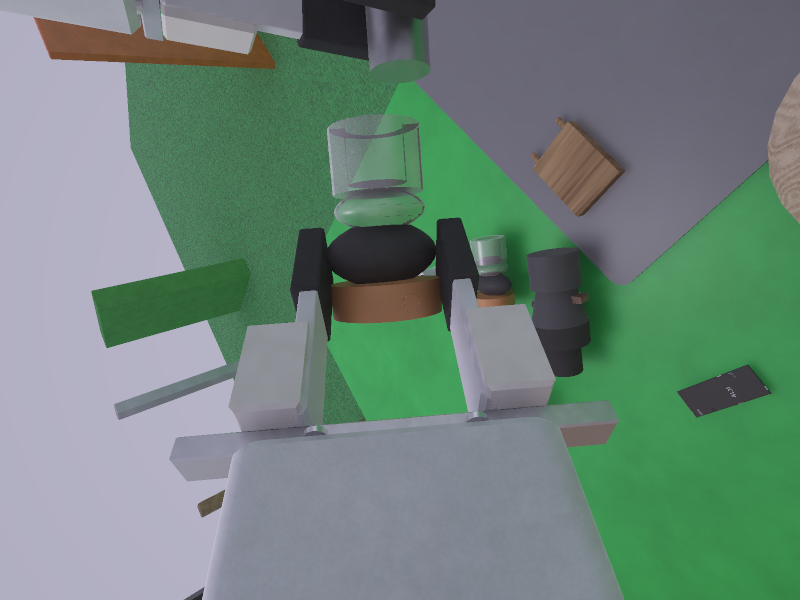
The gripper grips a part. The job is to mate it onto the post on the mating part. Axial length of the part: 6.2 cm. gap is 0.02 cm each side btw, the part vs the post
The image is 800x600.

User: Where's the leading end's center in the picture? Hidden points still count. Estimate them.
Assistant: (373, 127)
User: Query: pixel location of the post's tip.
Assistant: (400, 72)
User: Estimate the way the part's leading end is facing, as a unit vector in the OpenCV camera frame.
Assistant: [-0.07, -0.99, -0.12]
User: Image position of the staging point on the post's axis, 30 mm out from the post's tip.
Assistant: (406, 169)
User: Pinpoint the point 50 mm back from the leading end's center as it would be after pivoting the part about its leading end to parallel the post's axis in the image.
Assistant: (383, 277)
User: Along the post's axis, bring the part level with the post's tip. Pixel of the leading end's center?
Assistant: (369, 79)
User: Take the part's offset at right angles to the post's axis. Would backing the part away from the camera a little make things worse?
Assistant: Yes
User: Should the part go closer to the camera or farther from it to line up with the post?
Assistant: Closer
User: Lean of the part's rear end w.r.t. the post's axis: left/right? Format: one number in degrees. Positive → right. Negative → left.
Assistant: 1
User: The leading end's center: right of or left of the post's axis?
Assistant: left
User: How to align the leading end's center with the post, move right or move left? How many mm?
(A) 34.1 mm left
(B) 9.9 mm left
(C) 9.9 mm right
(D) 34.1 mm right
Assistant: C
